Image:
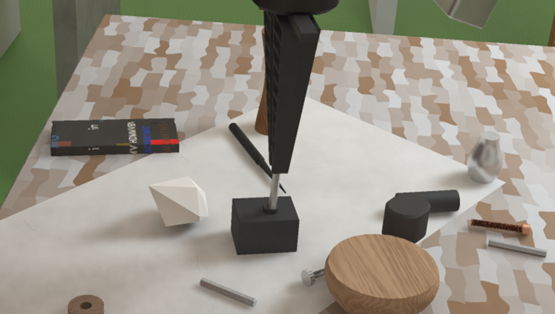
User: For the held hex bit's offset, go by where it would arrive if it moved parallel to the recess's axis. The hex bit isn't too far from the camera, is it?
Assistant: No, it isn't.
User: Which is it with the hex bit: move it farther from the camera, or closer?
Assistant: Move it farther from the camera, 3 mm.
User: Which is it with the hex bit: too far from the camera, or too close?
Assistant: Too close to the camera, 3 mm.
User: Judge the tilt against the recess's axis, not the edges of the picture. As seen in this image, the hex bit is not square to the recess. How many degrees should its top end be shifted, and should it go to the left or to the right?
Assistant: 3.1 degrees, to the left
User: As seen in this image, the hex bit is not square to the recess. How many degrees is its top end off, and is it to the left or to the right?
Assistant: 3.1 degrees, to the right
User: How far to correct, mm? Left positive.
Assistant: 1 mm
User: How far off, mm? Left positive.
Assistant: -1 mm
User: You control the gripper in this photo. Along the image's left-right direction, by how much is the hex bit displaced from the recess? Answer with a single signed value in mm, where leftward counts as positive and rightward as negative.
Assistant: -1 mm
